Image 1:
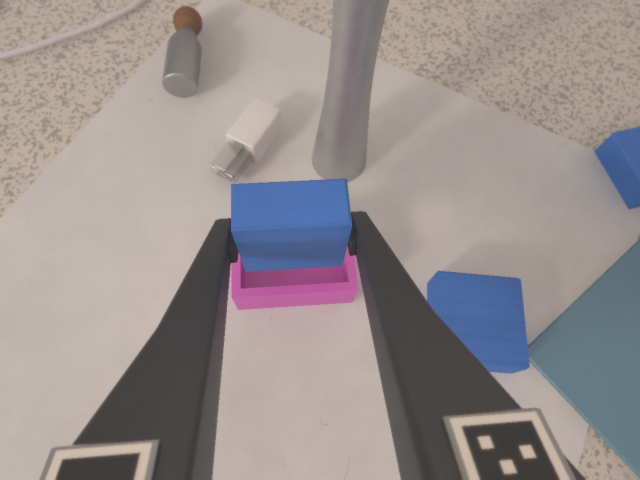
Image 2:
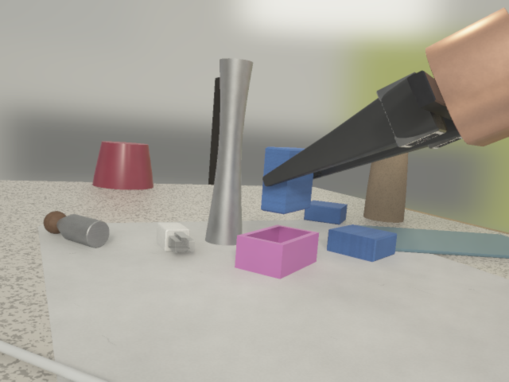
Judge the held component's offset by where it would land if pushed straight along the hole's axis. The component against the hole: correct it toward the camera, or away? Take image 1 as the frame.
away
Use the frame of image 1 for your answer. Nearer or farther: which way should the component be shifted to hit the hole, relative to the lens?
Farther
